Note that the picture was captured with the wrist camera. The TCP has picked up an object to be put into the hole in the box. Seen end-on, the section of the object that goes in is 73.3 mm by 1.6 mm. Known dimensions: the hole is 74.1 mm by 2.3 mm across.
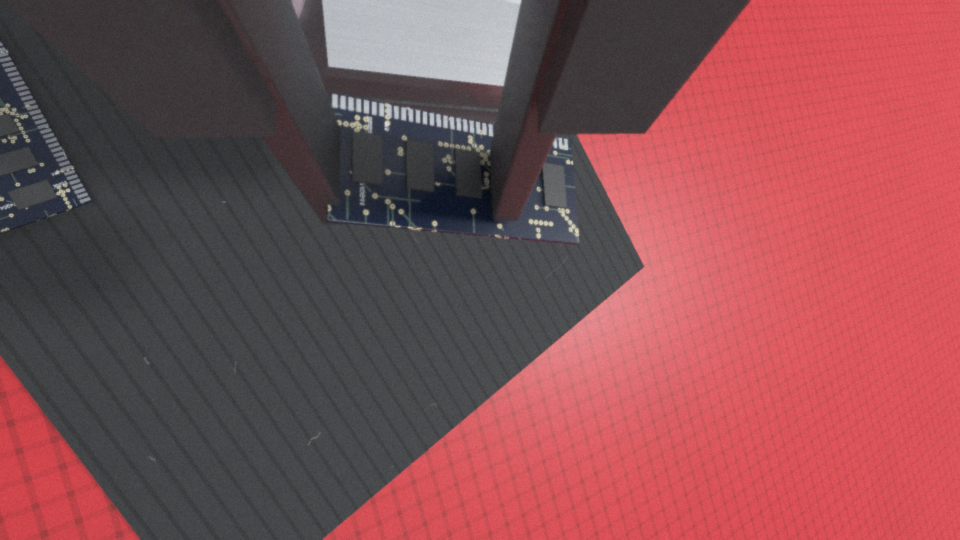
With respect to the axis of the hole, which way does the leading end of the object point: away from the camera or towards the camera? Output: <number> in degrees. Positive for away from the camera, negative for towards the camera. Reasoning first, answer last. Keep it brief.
If it were straight, the object would be seen about 71° from end-on
It's seen about 62° from end-on
Its back end leans 71 - 62 = 9° towards the camera, so its leading end points away from the camera
So: 9

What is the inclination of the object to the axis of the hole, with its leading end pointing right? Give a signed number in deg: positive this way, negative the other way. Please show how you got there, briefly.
Leading end at (461, 119)
30 mm back along its center line: (465, 221)
If it were straight, that would be at (473, 224)
The difference has a component of 7.2 px left
At about 3.65 px/mm, that's 7.2 / 3.65 = 2.0 mm
Its back end leans asin(2.0 / 30) = 4° that way, so its leading end points right
So: 4

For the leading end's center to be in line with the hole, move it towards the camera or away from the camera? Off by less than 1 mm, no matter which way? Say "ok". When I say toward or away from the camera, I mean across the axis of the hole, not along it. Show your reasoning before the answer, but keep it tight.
Leading end at (461, 119), hole at (453, 106)
Gap along the axis ≈ 10.2 mm
Pushed straight in, it lands at (457, 84)
Its miss has a component of 21.9 px towards the camera
Scale that way ≈ 1.27 px/mm
Offset = 21.9 / 1.27 = 17.2 mm
So: away

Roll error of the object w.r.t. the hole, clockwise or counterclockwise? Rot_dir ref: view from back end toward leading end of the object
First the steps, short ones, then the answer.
Across its leading end, its midline runs from (335, 94) to (565, 139)
Matched to the hole, that would run from (336, 92) to (563, 140)
So it's rolled about 2° counterclockwise
So: counterclockwise

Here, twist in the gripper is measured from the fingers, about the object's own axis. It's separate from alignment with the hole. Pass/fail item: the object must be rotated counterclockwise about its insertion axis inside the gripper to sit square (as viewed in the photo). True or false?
True

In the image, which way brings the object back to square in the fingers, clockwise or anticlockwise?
anticlockwise
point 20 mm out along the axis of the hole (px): (460, 169)
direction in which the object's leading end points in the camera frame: [-0.04, -0.98, 0.21]
